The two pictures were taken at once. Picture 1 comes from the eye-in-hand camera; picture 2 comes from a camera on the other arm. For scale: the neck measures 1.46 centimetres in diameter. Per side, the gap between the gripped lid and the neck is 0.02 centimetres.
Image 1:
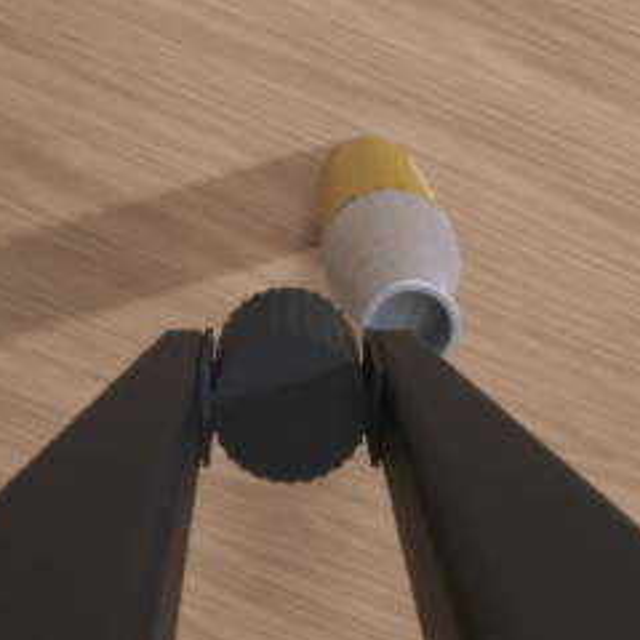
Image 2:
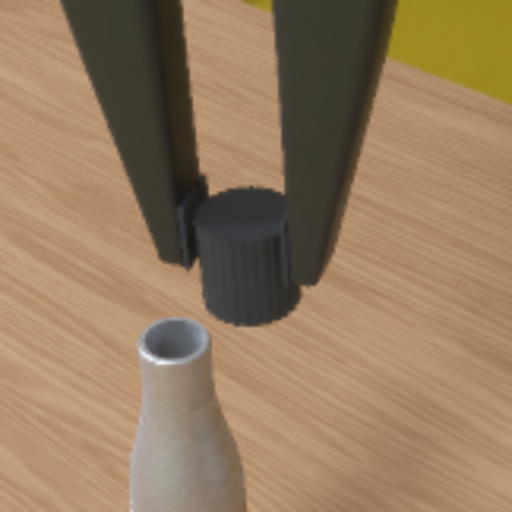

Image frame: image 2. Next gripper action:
Swing the gripped lid's tail end 2° to the near side, pivoting on its leading end. Move the gripped lid 15.7 mm left and 9.0 mm to the far side. Then guide it straight on.
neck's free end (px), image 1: (411, 329)
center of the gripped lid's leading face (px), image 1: (287, 353)
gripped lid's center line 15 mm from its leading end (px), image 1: (289, 398)
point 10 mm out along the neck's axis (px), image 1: (417, 352)
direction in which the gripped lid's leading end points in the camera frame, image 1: [0.00, -0.30, 0.95]
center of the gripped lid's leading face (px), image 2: (252, 296)
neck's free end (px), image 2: (174, 339)
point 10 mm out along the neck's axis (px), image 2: (170, 300)
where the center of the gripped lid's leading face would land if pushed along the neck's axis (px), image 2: (255, 364)
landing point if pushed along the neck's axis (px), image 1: (289, 315)
